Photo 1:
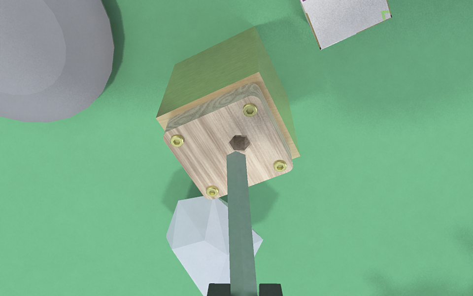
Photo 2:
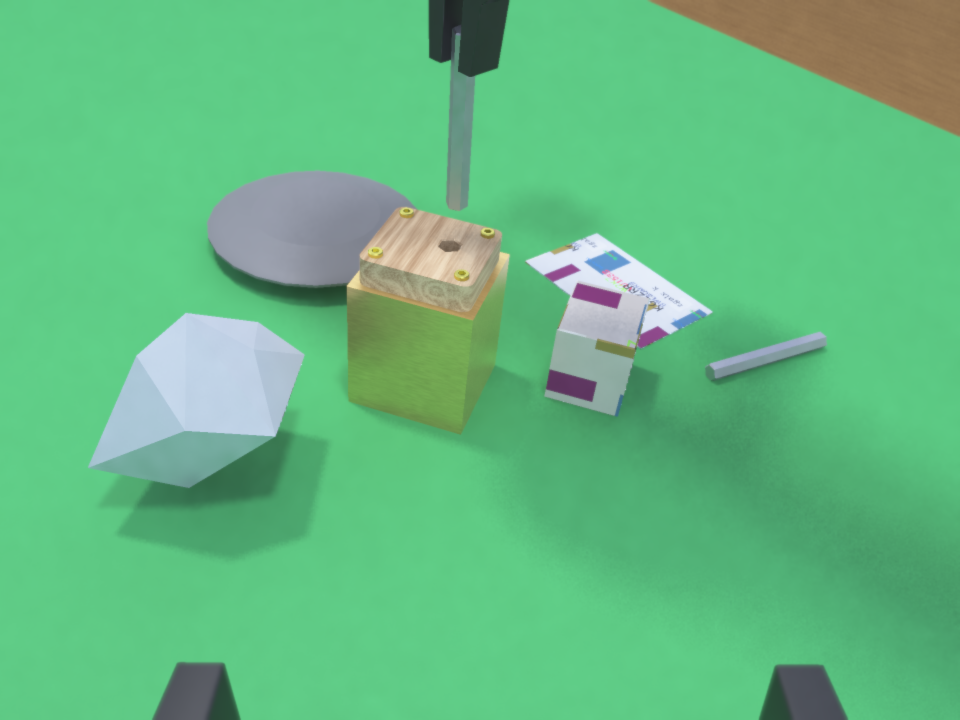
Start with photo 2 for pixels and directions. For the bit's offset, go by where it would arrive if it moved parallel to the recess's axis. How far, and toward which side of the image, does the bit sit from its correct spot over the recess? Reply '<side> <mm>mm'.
right 1mm
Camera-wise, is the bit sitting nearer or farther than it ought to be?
farther
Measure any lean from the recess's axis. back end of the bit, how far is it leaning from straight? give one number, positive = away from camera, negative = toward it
-6°
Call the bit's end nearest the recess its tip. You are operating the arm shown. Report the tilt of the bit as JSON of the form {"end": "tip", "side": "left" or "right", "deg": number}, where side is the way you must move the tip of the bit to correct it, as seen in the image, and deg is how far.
{"end": "tip", "side": "left", "deg": 2}
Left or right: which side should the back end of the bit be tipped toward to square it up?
Right
